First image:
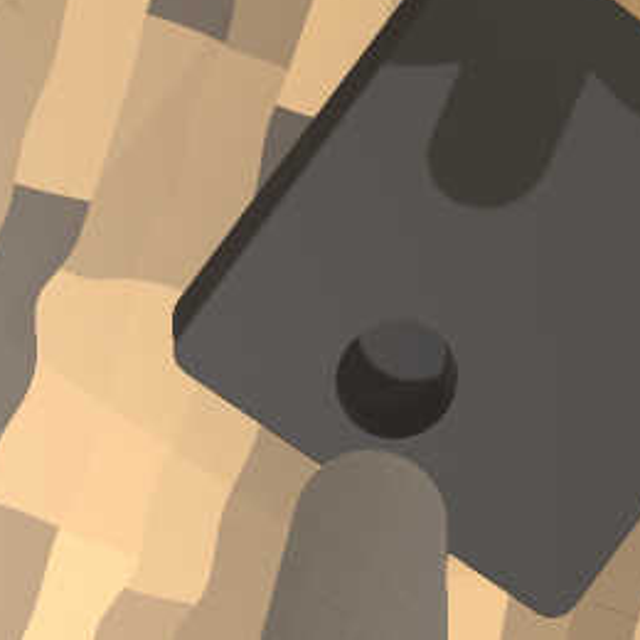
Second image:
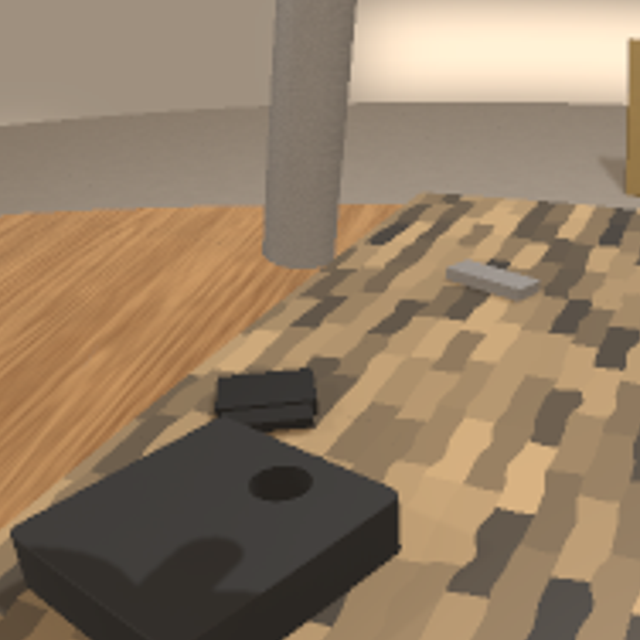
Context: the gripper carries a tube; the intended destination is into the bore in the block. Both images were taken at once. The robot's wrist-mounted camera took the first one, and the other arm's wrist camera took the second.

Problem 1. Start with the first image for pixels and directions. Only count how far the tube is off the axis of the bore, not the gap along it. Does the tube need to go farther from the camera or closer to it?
Farther from the camera, by 8.9 mm.
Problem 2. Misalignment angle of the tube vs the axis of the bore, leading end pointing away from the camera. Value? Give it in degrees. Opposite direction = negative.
+8
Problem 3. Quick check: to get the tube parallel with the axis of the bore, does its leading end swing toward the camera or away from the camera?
toward
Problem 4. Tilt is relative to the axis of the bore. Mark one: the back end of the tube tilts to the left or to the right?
left
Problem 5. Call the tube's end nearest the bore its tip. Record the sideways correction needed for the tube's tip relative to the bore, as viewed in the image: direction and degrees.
Left, 7°
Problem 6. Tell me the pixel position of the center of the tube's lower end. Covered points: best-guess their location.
[370, 526]
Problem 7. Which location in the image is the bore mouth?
[397, 379]
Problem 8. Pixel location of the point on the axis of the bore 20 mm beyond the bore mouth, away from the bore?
[415, 426]
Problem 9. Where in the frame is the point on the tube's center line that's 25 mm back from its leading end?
[359, 607]
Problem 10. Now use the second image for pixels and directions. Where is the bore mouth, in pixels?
[280, 483]
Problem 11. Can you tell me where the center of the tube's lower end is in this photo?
[298, 253]
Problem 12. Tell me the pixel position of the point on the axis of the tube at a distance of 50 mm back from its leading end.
[313, 42]
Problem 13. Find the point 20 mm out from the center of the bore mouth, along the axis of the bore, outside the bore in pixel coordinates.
[273, 418]
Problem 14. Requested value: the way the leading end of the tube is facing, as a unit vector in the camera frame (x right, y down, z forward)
[-0.09, 0.83, 0.55]
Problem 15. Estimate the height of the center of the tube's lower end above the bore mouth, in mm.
66.8 mm
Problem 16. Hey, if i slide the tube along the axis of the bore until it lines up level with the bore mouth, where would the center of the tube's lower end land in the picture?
[320, 494]
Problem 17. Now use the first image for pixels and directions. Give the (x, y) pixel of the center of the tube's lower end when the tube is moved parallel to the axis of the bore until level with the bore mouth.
[318, 345]
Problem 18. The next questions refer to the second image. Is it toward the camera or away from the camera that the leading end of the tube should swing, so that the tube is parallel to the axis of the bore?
toward
